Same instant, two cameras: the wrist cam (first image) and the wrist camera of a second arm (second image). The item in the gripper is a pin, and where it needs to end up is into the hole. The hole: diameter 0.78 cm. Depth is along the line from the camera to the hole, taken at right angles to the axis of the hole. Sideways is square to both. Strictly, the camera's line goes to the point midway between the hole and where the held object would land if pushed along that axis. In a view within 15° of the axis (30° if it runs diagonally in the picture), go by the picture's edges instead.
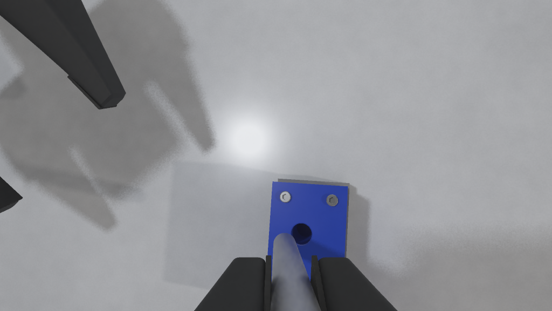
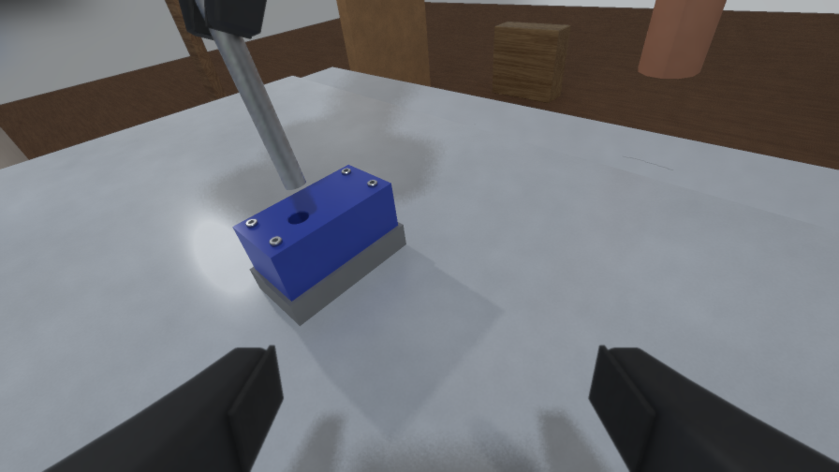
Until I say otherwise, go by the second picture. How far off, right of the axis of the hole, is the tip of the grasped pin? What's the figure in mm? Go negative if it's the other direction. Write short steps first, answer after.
Tip at (295, 185), hole at (298, 217)
Gap along the axis ≈ 14.9 mm
Pushed straight in, it lands at (308, 218)
Its miss has a component of 8.6 px right
Scale that way ≈ 2.76 px/mm
Offset = 8.6 / 2.76 = 3.1 mm
So: 3.1
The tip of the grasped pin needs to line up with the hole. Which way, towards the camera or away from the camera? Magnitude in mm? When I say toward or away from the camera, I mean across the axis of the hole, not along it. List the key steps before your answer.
Tip at (295, 185), hole at (298, 217)
Gap along the axis ≈ 14.9 mm
Pushed straight in, it lands at (308, 218)
Its miss has a component of 4.5 px towards the camera
Scale that way ≈ 1.46 px/mm
Offset = 4.5 / 1.46 = 3.1 mm
So: Away, 3.1 mm
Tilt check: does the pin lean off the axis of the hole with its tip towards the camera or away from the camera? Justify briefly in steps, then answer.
If it were straight, the pin would be seen about 62° from end-on
It's seen about 71° from end-on
Its tail end leans 71 - 62 = 9° away from the camera, so its tip points towards the camera
So: Towards
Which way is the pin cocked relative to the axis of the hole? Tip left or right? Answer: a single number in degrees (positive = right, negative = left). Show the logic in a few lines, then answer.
Tip at (295, 185)
30 mm back along its center line: (255, 97)
If it were straight, that would be at (264, 98)
The difference has a component of 8.1 px left
At about 3.49 px/mm, that's 8.1 / 3.49 = 2.3 mm
Its tail end leans asin(2.3 / 30) = 4° that way, so its tip points right
So: 4
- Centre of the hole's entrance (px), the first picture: (301, 234)
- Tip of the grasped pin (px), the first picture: (284, 244)
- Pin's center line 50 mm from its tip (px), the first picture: (291, 290)
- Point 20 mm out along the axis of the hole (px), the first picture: (295, 242)
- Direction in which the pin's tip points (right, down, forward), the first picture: [0.00, 0.10, 1.00]
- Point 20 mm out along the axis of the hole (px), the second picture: (280, 170)
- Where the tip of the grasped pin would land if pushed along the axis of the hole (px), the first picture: (290, 237)
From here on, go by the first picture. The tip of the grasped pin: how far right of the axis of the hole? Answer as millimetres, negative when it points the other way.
-4.1
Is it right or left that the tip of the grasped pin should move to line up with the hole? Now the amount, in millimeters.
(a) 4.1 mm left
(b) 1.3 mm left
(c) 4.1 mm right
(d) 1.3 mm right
c
